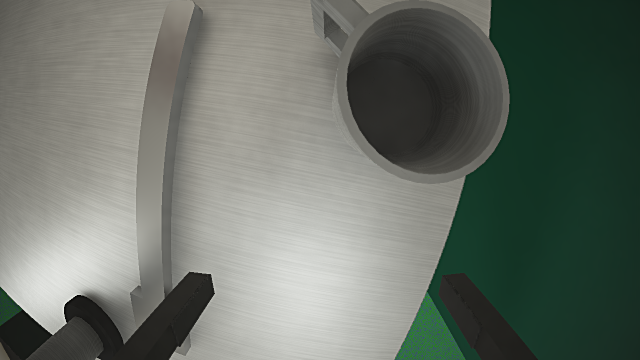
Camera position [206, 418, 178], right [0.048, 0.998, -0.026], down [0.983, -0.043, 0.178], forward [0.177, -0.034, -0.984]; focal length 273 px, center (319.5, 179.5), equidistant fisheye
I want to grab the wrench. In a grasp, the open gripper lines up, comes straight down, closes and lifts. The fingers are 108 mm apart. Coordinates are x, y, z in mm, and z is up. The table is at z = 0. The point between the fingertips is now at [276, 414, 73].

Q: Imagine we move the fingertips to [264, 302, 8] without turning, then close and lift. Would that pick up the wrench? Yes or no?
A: Yes

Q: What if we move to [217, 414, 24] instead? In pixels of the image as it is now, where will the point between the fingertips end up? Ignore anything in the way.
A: [322, 150]

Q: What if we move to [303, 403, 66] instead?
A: [307, 325]

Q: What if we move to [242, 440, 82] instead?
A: [390, 224]

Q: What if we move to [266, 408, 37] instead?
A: [315, 241]

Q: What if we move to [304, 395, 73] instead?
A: [289, 335]

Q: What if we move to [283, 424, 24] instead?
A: [342, 256]

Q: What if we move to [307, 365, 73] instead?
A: [235, 336]
